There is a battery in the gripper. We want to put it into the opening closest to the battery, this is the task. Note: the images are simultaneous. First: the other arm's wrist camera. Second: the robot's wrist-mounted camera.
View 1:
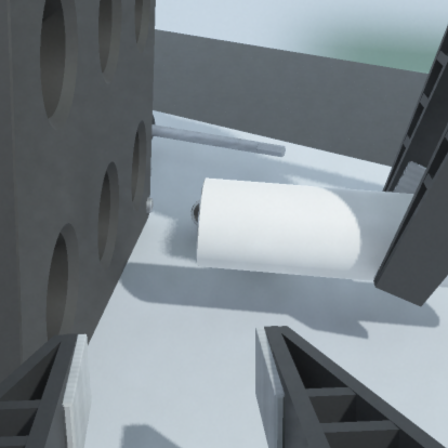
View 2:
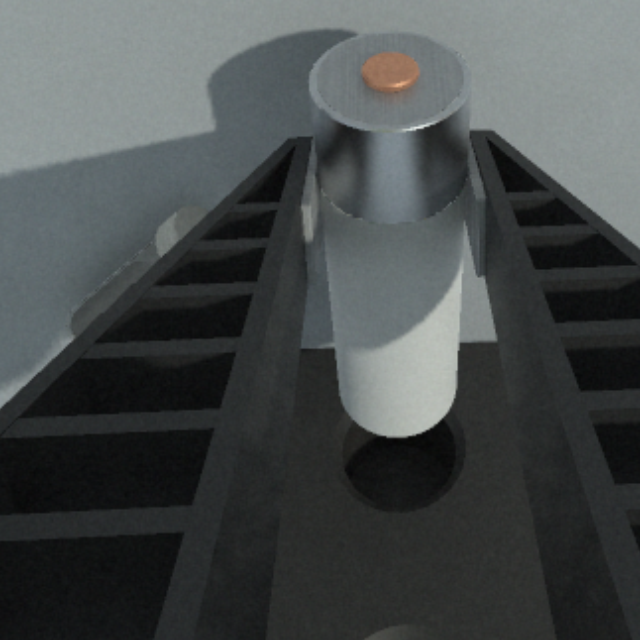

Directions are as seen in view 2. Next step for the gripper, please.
It's lined up and straight, so push it straight in.
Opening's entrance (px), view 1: (109, 216)
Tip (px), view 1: (200, 222)
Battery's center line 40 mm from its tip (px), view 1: (370, 236)
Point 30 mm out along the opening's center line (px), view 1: (233, 226)
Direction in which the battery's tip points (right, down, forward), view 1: [-0.99, -0.09, 0.08]
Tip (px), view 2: (397, 383)
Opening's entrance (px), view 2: (399, 445)
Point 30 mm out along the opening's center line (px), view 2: (396, 356)
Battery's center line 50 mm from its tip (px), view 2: (393, 186)
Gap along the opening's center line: 22.2 mm
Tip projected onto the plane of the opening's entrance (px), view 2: (399, 447)
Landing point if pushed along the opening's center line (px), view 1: (109, 214)
